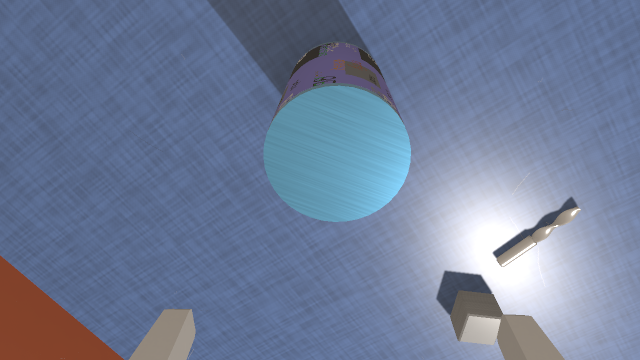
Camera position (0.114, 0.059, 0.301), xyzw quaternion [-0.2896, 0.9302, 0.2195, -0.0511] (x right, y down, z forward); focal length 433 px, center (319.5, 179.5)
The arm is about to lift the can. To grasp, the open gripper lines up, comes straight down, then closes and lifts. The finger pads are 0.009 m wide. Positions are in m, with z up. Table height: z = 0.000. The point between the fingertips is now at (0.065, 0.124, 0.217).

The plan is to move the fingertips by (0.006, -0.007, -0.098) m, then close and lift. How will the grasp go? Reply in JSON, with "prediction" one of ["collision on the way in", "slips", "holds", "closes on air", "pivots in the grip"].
{"prediction": "holds"}

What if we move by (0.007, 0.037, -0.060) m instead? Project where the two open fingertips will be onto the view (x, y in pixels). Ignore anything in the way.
(181, 260) and (370, 263)

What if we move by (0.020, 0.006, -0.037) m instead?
(165, 221) and (402, 224)

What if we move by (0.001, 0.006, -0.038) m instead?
(214, 248) and (445, 251)

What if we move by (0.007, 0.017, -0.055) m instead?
(198, 234) and (402, 236)
